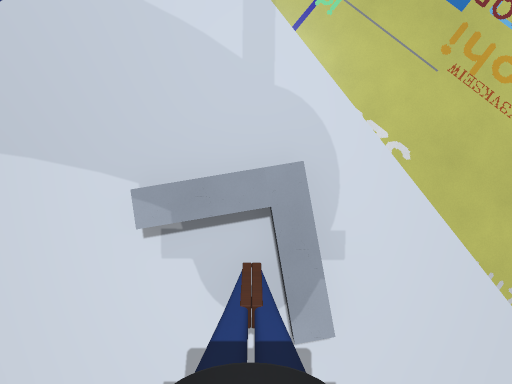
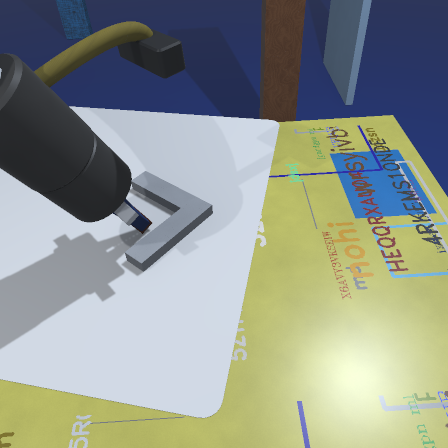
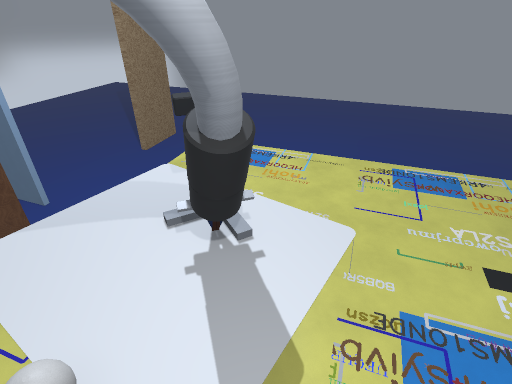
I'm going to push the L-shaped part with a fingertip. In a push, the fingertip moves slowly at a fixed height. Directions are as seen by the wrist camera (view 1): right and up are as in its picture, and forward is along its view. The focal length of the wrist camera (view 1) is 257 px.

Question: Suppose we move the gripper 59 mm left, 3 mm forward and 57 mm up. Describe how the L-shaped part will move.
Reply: It slides, and turns clockwise by about 25° (seen from above).

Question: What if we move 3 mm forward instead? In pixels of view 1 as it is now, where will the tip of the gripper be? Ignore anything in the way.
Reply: (251, 271)
